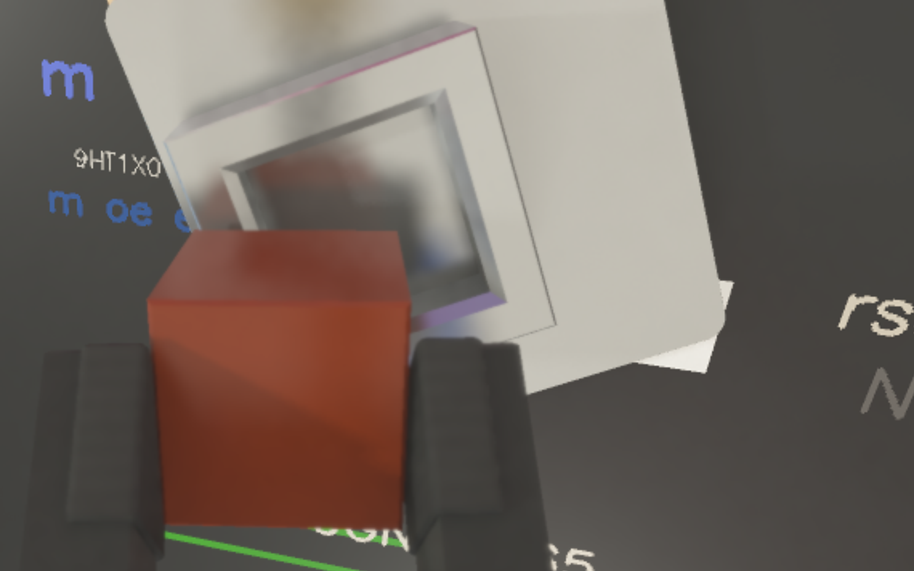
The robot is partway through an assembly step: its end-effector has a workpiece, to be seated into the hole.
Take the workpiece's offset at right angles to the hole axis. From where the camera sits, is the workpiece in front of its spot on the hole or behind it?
behind
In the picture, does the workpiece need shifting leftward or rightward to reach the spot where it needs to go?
It needs shifting rightward.
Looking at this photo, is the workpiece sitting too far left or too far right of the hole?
It's sitting too far left.
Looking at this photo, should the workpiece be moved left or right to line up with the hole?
It should be moved right.
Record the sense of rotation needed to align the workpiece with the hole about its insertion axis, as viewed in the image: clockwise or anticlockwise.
anticlockwise
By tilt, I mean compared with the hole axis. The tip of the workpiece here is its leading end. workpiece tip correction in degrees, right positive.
-2
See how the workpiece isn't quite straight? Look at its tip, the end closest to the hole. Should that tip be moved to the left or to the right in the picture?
Left
